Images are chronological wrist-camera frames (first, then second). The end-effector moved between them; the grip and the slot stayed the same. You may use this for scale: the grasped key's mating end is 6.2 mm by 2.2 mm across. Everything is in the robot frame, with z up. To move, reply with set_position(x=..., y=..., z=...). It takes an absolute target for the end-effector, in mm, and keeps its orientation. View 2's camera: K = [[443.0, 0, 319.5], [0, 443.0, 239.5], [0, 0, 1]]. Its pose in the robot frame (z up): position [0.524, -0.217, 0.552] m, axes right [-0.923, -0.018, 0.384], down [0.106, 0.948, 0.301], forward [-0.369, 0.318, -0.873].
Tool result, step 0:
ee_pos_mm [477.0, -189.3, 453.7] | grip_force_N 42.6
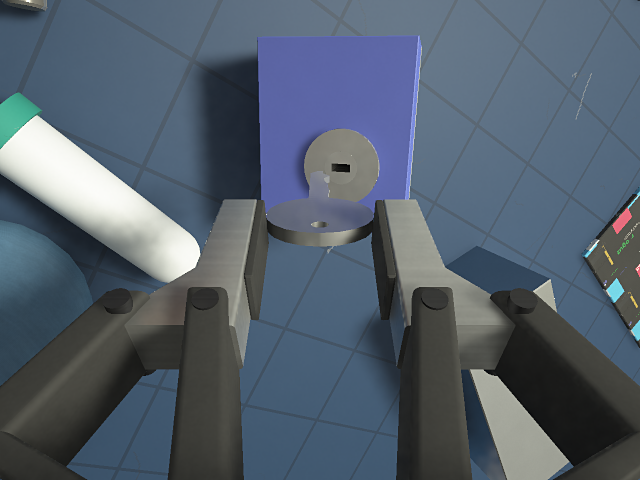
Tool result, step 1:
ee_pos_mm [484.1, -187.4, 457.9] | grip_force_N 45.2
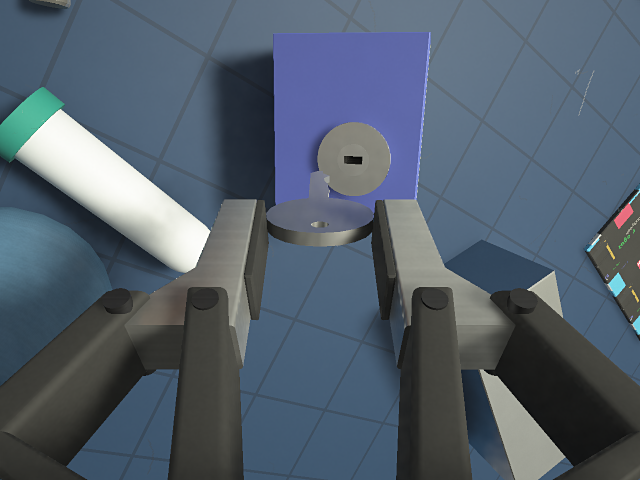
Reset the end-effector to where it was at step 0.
set_position(x=477.0, y=-189.3, z=453.7)
